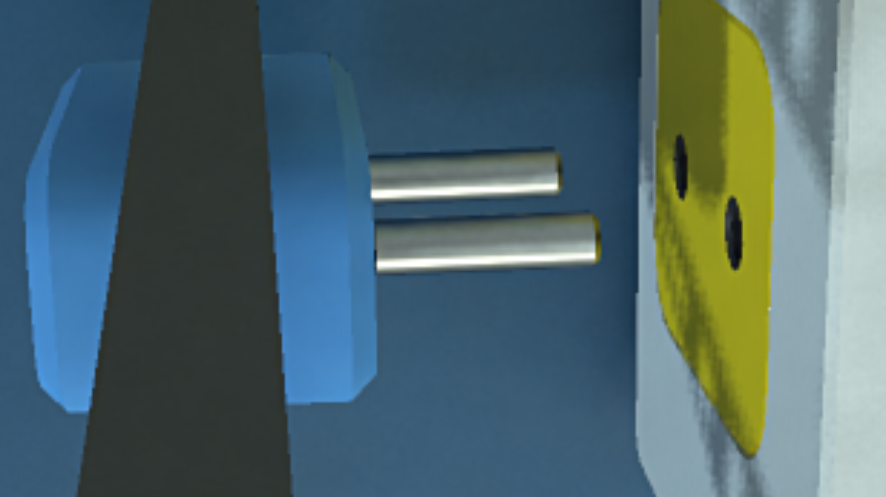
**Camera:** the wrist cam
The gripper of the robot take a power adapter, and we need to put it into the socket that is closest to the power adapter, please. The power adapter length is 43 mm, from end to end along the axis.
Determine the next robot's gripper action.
It's lined up and straight, so slide it straight in.
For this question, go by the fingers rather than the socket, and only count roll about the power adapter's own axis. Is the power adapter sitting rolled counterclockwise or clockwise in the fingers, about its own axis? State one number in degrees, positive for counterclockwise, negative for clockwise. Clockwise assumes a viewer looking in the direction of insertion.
19.5
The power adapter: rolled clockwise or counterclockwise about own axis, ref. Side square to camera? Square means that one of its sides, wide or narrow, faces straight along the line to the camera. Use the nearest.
clockwise
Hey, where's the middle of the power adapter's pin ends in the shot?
(577, 203)
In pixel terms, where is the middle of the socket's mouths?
(705, 198)
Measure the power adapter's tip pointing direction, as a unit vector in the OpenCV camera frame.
[1.00, -0.04, -0.03]
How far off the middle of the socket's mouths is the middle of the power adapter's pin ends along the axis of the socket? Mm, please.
10 mm
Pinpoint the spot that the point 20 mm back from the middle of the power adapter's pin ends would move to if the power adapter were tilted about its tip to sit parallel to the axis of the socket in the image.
(330, 213)
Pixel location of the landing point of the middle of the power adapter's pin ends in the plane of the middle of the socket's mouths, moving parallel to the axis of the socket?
(705, 198)
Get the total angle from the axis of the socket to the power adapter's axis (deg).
0.1
